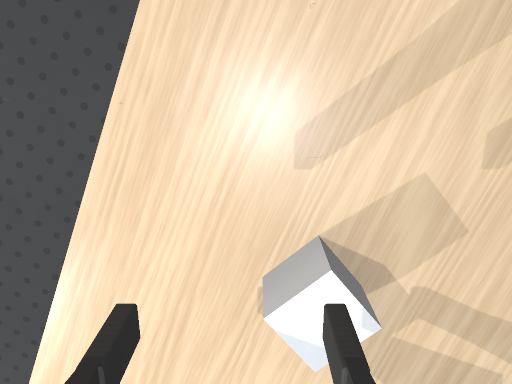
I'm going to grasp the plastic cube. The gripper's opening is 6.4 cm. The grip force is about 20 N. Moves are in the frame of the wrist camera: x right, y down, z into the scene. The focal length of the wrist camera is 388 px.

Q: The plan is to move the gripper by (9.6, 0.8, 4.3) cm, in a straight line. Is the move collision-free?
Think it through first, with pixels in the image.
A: Path of the gripper's tip: (231, 321) to (445, 307)
Height above the table: 5.4 cm to 1.4 cm
After 5.2 cm, a finger hits the plastic cube at (271, 326).
Answer: No.
